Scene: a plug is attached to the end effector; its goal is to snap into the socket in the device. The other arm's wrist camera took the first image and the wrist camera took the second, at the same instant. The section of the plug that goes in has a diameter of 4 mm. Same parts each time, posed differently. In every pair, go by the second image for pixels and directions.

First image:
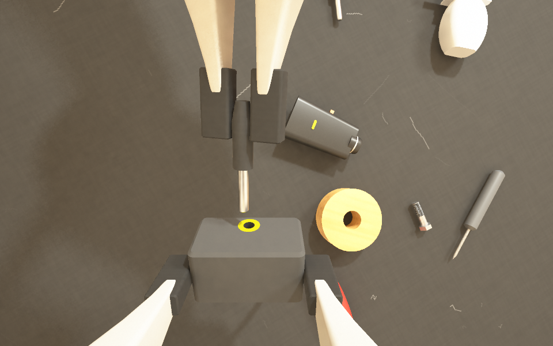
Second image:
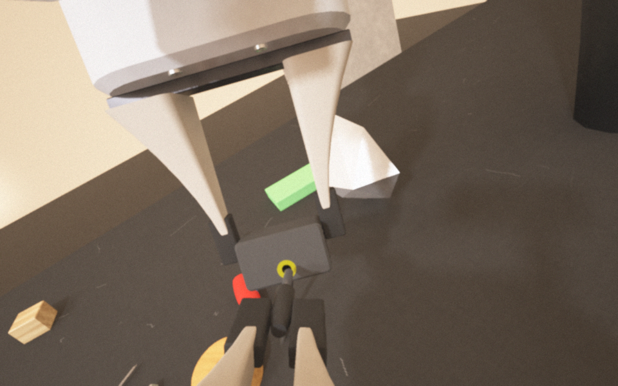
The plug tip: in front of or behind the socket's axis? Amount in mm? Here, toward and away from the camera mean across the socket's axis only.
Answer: in front, 1.6 mm
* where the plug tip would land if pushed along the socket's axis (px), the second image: (290, 266)
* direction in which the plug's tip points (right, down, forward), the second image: [0.03, -0.20, 0.98]

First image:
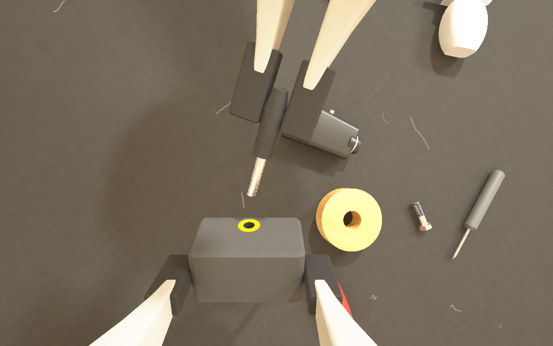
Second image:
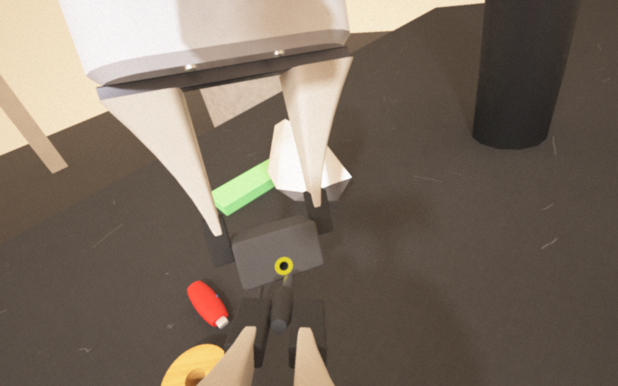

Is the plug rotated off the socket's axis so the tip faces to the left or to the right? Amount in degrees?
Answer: right, 16°

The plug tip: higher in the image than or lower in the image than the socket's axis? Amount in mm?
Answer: lower, 1.6 mm
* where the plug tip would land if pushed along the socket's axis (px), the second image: (282, 269)
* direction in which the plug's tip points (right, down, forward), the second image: [0.02, -0.09, 1.00]
